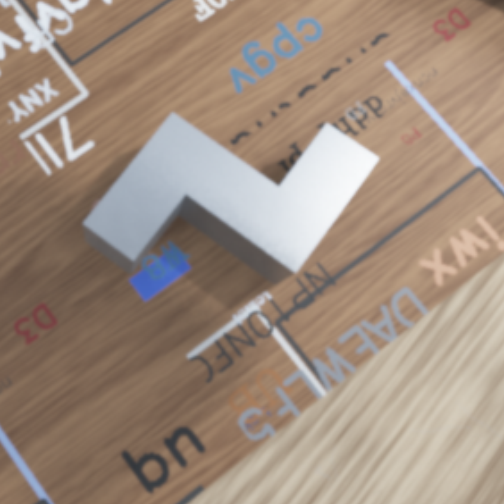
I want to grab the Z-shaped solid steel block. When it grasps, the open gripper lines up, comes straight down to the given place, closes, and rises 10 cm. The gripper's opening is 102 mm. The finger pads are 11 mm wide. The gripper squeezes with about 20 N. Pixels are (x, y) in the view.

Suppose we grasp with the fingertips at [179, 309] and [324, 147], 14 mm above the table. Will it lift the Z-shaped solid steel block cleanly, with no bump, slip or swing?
No.
